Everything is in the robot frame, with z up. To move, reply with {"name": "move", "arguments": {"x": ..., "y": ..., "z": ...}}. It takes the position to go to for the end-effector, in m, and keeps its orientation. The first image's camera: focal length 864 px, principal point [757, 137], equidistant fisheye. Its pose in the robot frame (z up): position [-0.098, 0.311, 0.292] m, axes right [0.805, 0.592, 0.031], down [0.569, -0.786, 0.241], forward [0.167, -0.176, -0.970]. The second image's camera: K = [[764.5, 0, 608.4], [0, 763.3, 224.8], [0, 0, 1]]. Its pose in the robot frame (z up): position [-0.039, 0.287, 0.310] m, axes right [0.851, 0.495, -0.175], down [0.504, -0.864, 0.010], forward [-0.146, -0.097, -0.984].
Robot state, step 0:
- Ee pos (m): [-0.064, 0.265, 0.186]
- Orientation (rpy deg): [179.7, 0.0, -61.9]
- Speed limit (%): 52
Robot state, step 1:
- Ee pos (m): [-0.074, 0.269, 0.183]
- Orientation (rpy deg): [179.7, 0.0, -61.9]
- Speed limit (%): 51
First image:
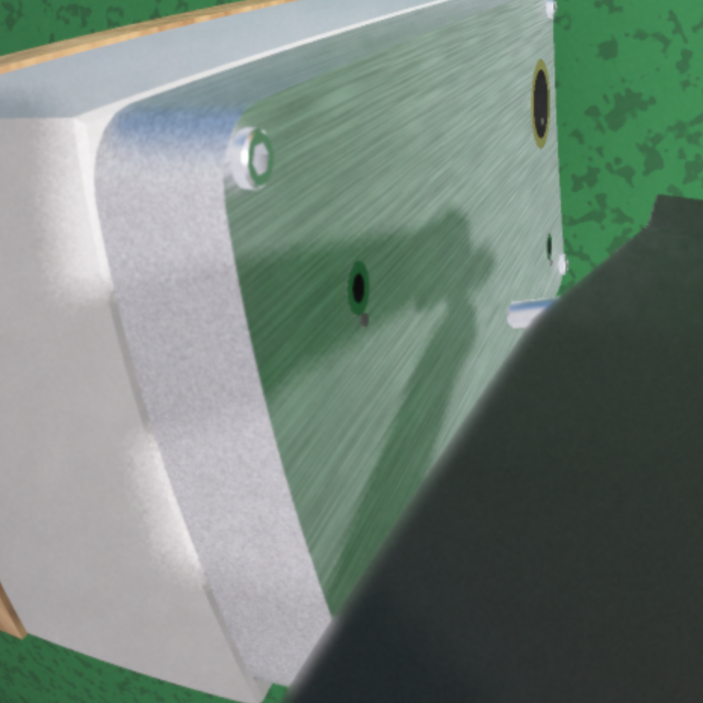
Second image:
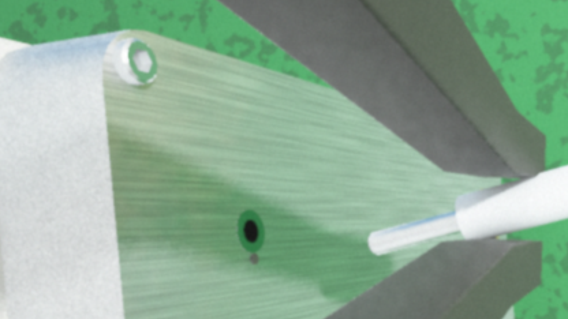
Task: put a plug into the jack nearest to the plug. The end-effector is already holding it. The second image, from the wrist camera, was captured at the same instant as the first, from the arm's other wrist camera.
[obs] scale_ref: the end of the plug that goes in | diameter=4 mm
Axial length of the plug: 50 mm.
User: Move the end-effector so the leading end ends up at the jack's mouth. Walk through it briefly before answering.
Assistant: Now at [-0.074, 0.269, 0.183]
Move by [-0.020, -0.009, 0.002]
x: -0.074 - 0.020 = -0.094
y: 0.269 - 0.009 = 0.260
z: 0.183 + 0.002 = 0.185
Answer: {"name": "move", "arguments": {"x": -0.094, "y": 0.260, "z": 0.185}}
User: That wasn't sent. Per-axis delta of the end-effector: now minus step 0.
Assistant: [-0.010, 0.004, -0.003]
